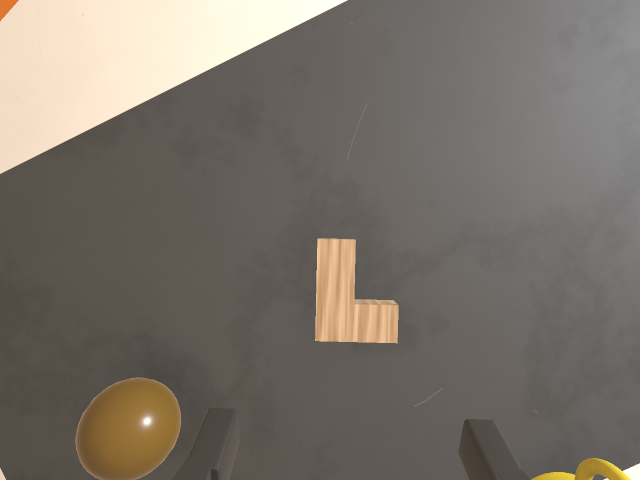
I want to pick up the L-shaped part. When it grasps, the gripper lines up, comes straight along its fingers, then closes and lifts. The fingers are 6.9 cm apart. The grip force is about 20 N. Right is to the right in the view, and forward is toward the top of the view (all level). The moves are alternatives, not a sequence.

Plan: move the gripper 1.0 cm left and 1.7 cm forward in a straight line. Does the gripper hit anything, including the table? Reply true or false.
false

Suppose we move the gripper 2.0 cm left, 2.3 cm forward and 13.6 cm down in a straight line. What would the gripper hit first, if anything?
Nothing

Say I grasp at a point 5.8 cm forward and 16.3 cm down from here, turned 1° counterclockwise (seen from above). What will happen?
It's held firmly, and lifts cleanly.

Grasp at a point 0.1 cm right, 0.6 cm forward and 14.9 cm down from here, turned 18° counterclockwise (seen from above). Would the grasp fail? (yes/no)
yes

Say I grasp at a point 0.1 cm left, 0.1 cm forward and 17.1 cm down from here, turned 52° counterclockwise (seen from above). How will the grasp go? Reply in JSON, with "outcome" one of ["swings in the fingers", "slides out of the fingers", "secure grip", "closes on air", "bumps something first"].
{"outcome": "secure grip"}

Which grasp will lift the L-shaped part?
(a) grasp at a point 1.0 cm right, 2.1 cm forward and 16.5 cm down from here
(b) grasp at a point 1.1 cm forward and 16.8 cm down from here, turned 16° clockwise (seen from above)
(a)

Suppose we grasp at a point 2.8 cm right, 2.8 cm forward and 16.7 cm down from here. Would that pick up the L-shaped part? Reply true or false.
false

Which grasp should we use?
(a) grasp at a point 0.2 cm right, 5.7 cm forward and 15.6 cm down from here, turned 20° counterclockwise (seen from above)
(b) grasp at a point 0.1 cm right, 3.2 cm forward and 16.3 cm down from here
(b)
